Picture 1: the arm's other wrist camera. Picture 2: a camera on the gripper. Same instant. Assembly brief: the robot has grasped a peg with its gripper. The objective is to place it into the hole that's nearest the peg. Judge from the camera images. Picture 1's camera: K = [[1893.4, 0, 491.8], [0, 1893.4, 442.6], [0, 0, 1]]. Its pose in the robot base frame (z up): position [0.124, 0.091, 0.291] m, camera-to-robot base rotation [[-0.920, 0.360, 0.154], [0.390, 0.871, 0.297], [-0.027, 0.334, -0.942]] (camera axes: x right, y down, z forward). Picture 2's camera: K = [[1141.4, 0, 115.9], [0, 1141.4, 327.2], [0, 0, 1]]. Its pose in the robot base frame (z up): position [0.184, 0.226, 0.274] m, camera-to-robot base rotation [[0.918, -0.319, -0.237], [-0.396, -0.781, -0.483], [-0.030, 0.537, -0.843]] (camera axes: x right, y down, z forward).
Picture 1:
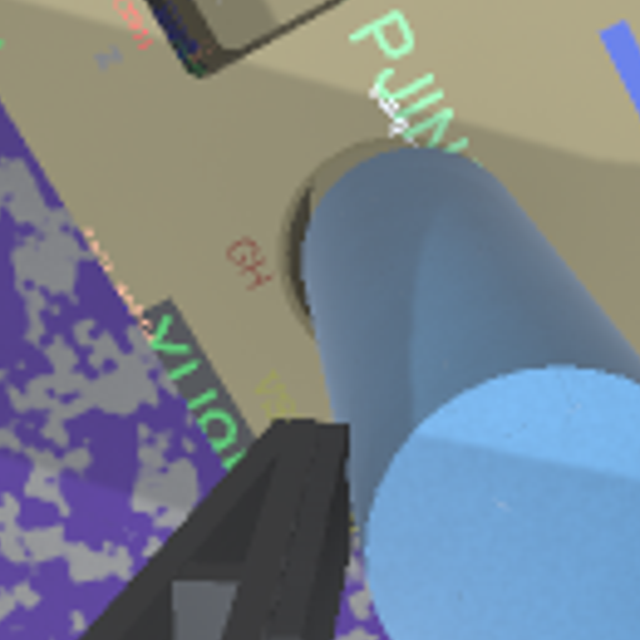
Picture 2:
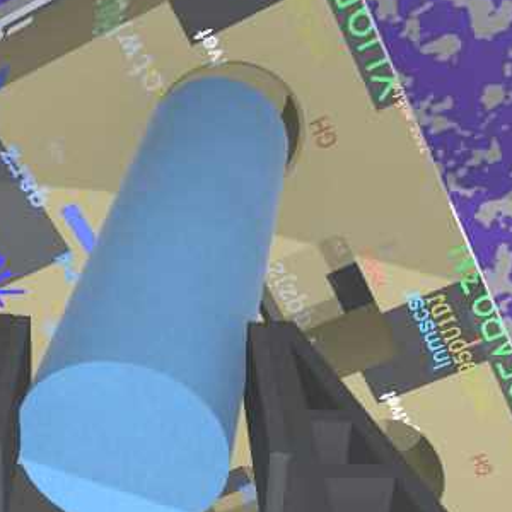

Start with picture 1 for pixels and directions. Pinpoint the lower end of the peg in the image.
[417, 261]
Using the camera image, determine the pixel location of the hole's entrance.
[400, 259]
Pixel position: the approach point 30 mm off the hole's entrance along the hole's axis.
[380, 325]
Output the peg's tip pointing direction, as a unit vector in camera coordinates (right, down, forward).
[-0.14, -0.31, 0.94]
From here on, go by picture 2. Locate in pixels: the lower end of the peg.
[216, 145]
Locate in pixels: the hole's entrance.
[227, 135]
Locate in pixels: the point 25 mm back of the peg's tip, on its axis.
[198, 202]
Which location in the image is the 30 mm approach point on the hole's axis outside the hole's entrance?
[235, 202]
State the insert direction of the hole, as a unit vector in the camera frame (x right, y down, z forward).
[0.03, -0.54, 0.84]
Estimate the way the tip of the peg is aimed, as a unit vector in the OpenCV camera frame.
[0.20, -0.54, 0.82]
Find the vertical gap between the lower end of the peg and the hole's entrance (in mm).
3.6
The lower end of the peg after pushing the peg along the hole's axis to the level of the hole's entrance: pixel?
[215, 138]
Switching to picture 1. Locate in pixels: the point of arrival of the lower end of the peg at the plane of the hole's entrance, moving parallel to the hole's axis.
[419, 254]
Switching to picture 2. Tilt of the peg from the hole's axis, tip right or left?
right
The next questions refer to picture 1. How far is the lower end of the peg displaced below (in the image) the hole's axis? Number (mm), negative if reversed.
-0.6
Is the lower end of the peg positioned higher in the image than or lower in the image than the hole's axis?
higher
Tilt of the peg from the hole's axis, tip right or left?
left
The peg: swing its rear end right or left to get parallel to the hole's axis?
left
